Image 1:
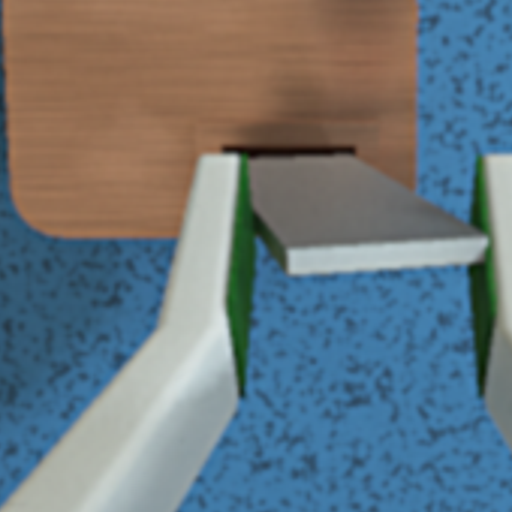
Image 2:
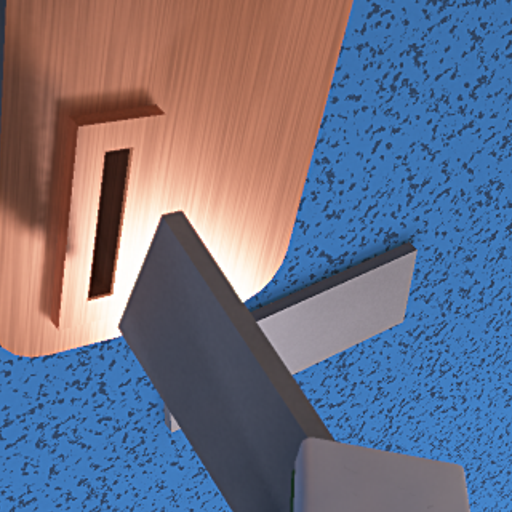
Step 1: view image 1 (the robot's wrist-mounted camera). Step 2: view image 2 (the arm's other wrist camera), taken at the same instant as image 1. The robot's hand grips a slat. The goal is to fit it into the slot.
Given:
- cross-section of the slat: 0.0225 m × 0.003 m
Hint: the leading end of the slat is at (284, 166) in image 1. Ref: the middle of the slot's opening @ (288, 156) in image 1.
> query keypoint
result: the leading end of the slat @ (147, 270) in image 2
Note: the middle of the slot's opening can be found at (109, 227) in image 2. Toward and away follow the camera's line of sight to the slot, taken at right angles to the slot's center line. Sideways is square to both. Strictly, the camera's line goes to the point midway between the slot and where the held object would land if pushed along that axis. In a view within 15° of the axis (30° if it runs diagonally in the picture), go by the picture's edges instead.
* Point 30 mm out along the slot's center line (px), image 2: (235, 372)
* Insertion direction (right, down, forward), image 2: [-0.59, -0.67, 0.44]
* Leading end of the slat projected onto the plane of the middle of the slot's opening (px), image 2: (109, 227)
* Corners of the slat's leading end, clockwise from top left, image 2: (160, 213), (181, 208), (135, 320), (116, 325)
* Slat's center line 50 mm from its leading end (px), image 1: (358, 229)
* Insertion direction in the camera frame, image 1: [0.00, -0.14, 0.99]
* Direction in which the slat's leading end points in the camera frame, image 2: [-0.53, -0.81, 0.24]
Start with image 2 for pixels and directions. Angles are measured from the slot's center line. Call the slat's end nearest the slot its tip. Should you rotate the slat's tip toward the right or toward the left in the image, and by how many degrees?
Toward the left, 8°
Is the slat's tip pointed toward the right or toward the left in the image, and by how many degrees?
Toward the right, 8°
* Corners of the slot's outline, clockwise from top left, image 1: (221, 146), (354, 146), (355, 166), (221, 166)
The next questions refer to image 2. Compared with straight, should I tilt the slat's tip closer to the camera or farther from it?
Farther from the camera.
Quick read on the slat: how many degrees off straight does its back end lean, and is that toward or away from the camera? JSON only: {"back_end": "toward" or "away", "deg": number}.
{"back_end": "away", "deg": 12}
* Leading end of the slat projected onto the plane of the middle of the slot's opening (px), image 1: (287, 156)
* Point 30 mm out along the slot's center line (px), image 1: (274, 192)
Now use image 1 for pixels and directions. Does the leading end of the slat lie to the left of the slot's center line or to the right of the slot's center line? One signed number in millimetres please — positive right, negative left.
-0.1
